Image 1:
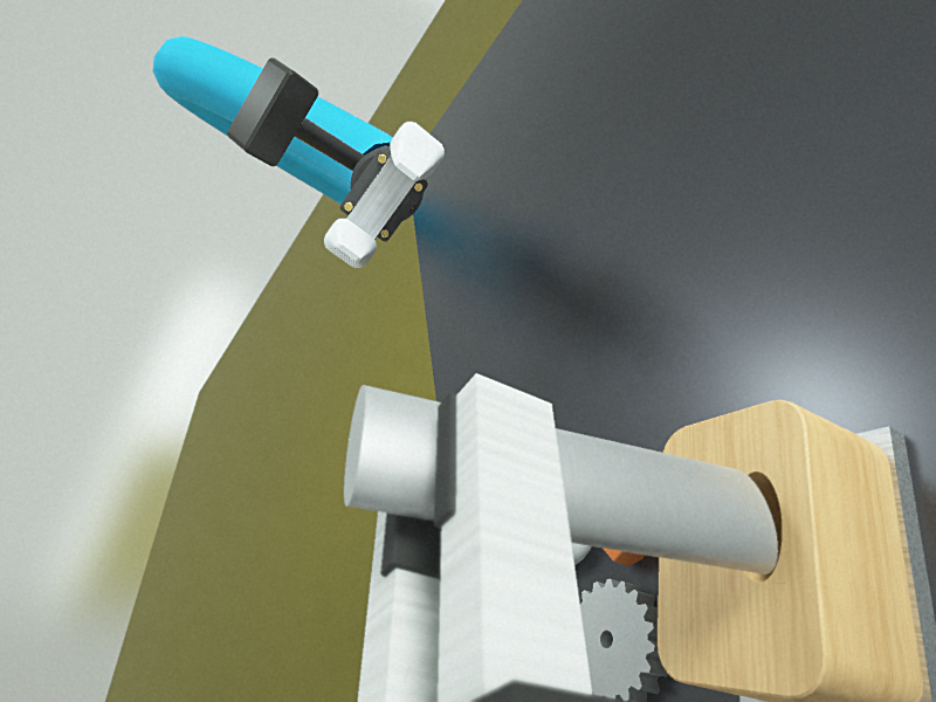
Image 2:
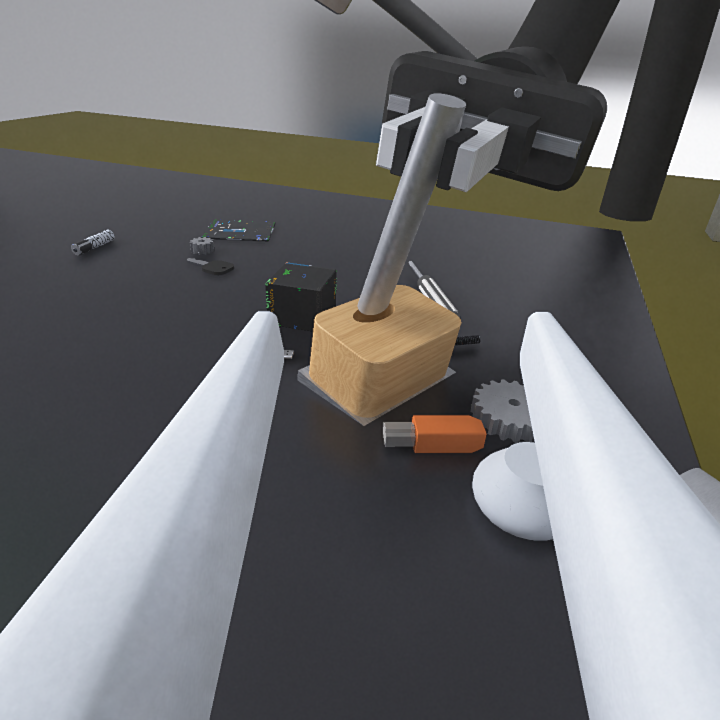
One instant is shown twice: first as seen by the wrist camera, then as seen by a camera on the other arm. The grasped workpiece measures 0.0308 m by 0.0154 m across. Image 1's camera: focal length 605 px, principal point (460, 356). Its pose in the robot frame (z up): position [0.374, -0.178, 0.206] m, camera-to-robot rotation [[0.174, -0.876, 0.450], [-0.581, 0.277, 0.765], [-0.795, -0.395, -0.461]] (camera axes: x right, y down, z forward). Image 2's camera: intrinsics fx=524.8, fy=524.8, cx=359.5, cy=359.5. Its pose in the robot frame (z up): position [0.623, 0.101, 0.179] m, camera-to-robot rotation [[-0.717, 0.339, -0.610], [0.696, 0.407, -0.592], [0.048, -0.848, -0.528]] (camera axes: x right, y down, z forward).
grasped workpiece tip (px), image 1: (747, 518)
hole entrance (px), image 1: (756, 524)
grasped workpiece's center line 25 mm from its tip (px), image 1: (672, 504)
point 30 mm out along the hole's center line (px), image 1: (677, 495)
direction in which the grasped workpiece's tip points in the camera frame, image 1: [0.93, 0.23, 0.30]
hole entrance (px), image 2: (374, 312)
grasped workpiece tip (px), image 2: (374, 302)
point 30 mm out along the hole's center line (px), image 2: (383, 265)
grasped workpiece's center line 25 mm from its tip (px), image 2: (387, 265)
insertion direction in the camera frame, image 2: [-0.14, 0.79, 0.60]
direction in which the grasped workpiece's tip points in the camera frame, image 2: [-0.28, 0.75, 0.60]
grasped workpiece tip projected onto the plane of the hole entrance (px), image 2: (372, 311)
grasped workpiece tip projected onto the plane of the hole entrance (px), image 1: (761, 524)
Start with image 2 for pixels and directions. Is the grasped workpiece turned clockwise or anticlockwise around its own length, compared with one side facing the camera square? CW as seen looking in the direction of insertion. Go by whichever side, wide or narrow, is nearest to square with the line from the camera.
clockwise
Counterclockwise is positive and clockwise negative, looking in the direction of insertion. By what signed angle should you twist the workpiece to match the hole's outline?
-20°
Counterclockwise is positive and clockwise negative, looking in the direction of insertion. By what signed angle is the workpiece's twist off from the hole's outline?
+20°
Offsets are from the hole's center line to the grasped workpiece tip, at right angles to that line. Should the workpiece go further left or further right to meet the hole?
right
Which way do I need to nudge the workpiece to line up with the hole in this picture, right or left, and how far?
Right, 1.2 mm
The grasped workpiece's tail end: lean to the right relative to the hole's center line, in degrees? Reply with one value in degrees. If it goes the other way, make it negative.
+8
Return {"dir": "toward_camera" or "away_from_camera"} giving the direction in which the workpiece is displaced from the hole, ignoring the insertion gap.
{"dir": "away_from_camera"}
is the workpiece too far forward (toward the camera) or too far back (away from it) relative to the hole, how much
too far back, 0.9 mm
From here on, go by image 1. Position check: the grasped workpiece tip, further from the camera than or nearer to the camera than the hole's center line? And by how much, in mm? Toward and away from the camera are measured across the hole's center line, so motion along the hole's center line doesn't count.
1.4 mm nearer
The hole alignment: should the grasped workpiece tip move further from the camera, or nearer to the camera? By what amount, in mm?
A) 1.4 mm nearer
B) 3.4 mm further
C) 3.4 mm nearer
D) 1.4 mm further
D
